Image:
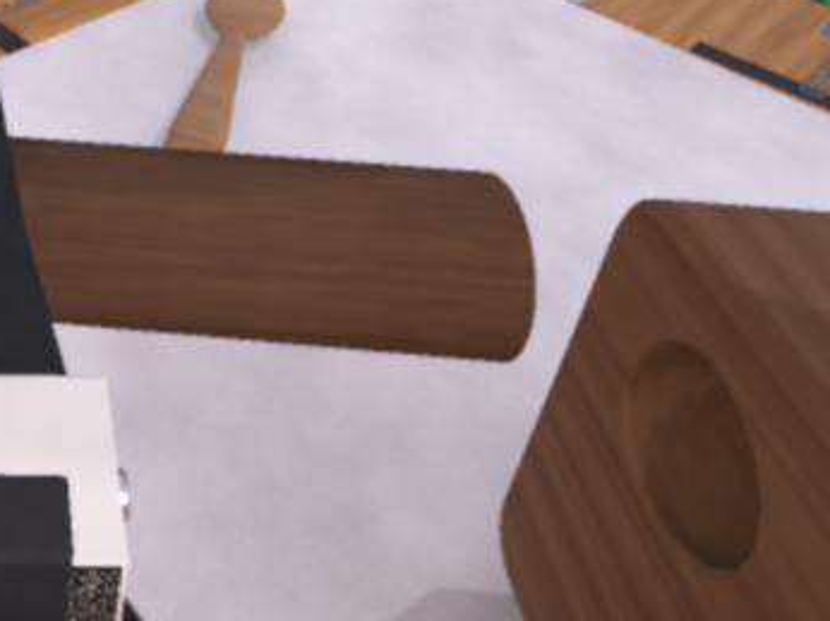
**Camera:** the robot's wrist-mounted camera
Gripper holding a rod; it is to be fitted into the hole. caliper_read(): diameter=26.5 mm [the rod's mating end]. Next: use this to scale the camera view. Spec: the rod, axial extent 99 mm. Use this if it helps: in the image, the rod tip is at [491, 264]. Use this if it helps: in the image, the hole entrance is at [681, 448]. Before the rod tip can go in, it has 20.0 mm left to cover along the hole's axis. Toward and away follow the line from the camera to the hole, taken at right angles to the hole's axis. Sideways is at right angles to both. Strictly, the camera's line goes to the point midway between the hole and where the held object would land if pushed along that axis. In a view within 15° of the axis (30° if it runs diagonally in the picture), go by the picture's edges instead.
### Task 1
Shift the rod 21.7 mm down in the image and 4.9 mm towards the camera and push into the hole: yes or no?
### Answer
Yes. It's already straight, so go ahead.

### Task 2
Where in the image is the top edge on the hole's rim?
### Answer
[663, 339]

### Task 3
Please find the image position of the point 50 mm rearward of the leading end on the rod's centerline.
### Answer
[150, 236]

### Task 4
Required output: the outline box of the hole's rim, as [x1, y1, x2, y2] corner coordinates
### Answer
[623, 339, 753, 568]

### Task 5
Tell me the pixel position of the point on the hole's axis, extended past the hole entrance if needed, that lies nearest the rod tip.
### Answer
[526, 434]

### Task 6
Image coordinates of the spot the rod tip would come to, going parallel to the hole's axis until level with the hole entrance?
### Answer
[632, 275]

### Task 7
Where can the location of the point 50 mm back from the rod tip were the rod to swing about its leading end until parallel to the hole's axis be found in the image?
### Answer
[150, 236]
